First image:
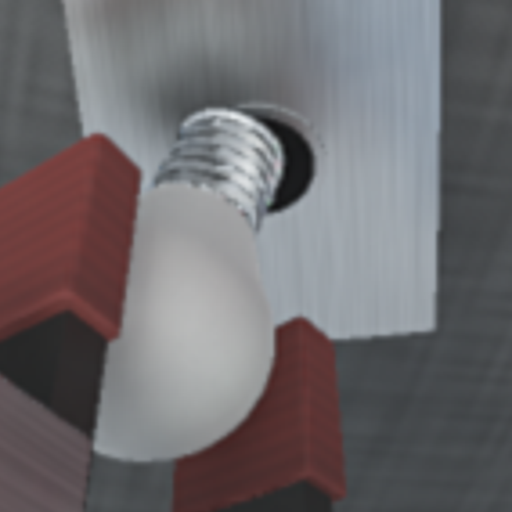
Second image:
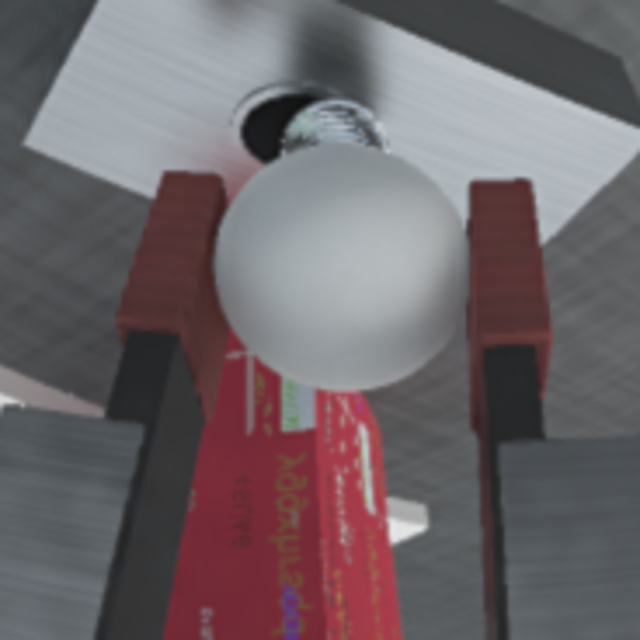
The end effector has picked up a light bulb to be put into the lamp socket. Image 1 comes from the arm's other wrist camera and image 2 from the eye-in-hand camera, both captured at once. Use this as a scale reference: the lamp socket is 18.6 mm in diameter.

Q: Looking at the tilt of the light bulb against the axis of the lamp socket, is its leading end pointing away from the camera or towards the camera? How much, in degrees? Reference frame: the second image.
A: Away, 20°

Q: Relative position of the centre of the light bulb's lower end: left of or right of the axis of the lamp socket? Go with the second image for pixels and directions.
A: Right
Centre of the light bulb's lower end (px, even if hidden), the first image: (231,149)
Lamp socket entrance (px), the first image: (256,167)
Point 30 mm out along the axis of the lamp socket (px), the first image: (256,288)
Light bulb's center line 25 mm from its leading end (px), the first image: (175,269)
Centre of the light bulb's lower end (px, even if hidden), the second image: (335,144)
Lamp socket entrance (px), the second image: (296,134)
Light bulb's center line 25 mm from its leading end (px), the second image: (340,221)
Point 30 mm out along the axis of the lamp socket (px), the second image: (298,280)
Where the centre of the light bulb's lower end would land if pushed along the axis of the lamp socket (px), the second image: (335,132)
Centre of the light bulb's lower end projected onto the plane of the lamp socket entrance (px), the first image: (231,140)
